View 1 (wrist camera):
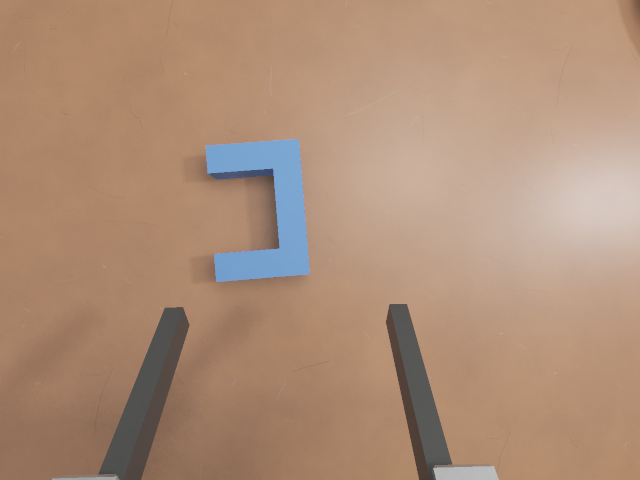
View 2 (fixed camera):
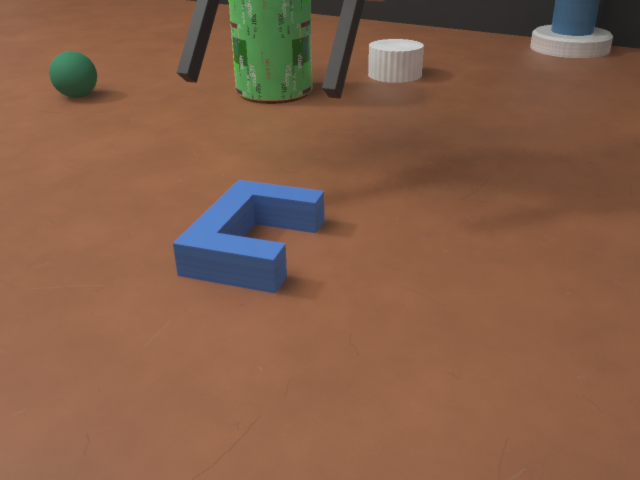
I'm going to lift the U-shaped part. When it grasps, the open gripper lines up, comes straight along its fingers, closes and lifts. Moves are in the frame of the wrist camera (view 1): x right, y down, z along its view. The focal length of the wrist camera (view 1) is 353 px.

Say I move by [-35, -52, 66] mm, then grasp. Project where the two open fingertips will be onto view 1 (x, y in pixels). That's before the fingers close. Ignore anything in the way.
[171, 208] and [311, 207]

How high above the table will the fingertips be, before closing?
10 mm

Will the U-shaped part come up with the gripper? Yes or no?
Yes

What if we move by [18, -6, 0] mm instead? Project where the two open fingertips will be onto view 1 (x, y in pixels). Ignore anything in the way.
[228, 301] and [428, 298]

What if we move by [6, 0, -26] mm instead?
[175, 330] and [417, 326]
